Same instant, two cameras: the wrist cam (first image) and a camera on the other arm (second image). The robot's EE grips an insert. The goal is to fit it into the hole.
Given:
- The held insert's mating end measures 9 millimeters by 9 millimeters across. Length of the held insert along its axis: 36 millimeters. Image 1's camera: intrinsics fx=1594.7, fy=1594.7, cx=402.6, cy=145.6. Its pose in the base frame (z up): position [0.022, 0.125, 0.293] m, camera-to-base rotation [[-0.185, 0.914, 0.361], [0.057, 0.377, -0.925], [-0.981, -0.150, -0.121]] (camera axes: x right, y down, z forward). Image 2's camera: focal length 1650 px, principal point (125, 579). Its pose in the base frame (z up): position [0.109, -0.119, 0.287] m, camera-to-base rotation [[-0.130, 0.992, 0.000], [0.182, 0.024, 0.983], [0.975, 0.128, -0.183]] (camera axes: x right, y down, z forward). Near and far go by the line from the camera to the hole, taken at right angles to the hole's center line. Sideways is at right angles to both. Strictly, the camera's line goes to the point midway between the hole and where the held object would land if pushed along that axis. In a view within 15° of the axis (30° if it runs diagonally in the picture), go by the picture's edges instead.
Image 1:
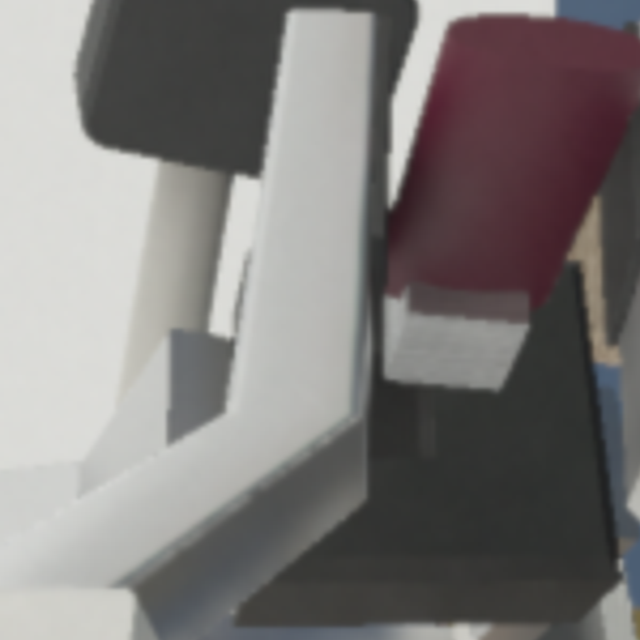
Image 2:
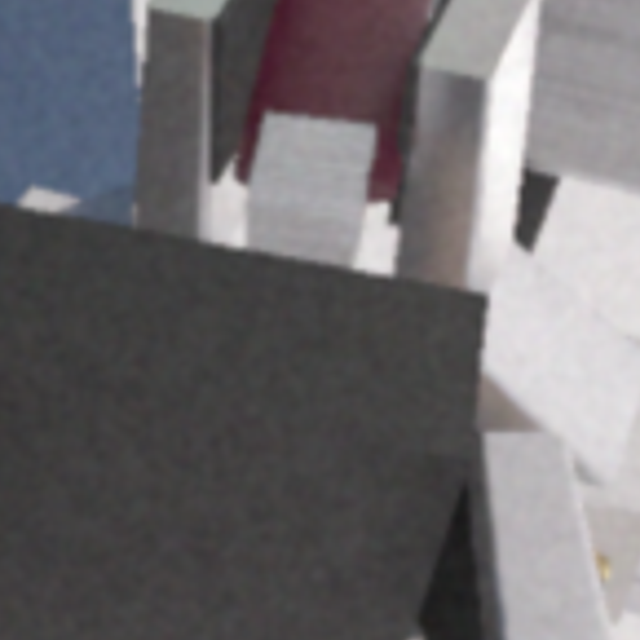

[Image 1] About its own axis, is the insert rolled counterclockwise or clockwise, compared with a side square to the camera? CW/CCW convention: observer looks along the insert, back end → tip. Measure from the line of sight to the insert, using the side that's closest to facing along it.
counterclockwise
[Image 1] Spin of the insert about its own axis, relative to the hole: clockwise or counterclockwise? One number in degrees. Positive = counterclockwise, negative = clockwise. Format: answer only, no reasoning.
-5
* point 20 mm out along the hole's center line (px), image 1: (420, 308)
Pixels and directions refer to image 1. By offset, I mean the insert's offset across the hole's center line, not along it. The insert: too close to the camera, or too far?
Too close
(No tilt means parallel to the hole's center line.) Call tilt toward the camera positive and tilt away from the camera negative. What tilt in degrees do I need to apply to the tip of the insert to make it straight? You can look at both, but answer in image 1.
-6°
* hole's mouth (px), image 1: (377, 404)
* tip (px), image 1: (441, 337)
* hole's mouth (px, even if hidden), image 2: (287, 407)
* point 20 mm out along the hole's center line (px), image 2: (326, 226)
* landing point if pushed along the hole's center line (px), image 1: (398, 425)
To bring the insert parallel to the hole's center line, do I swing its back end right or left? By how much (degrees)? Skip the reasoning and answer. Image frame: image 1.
right, 3°
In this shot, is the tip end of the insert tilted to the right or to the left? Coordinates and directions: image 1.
It's tilted to the right.
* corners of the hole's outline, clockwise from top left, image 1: (318, 350), (429, 352), (437, 459), (322, 458)
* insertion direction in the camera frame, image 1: [-0.18, 0.51, 0.84]
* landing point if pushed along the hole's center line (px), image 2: (260, 420)
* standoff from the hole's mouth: 19 mm
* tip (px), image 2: (298, 249)
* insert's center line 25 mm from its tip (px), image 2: (344, 38)
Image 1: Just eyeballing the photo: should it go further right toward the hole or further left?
It should go further left.
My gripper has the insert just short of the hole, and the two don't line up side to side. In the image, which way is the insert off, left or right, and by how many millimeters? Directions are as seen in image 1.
Right, 2 mm
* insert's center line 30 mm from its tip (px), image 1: (532, 99)
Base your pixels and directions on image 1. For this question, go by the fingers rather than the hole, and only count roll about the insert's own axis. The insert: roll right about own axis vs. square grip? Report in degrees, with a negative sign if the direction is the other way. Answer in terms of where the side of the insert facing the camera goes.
+1
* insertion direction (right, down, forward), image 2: [-0.21, 0.79, -0.58]
